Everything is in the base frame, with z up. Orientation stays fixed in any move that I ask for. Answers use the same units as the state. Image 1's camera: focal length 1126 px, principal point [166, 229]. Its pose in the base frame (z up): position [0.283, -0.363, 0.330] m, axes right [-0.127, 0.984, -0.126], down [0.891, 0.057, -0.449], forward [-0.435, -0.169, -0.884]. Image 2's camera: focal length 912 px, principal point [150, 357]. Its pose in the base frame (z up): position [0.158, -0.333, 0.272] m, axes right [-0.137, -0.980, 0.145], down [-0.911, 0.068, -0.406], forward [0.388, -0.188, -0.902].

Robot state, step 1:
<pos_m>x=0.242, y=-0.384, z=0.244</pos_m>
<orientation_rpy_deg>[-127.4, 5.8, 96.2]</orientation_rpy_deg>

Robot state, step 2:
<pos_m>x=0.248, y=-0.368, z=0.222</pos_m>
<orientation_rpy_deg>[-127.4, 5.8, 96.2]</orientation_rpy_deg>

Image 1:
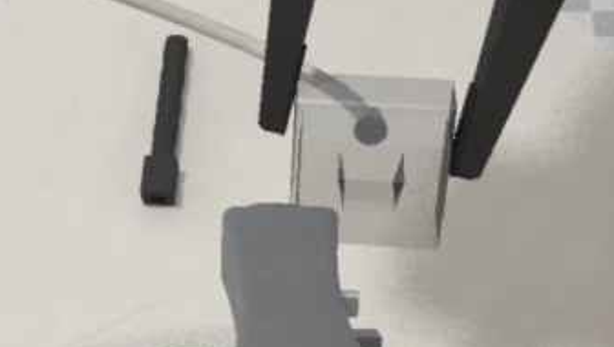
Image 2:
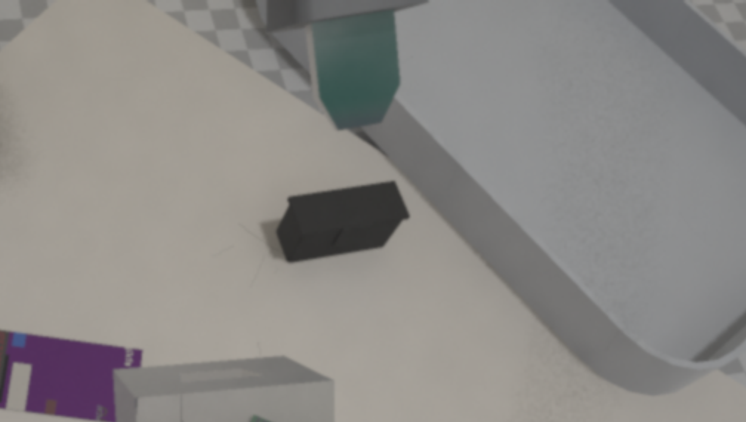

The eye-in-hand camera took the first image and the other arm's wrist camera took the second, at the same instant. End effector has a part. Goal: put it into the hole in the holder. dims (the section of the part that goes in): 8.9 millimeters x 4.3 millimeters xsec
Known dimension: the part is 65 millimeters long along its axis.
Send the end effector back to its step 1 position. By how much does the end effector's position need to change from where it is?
x=-0.006, y=-0.016, z=0.022
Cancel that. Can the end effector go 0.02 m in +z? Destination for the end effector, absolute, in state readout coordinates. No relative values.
x=0.248, y=-0.368, z=0.242
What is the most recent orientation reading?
[-127.4, 5.8, 96.2]
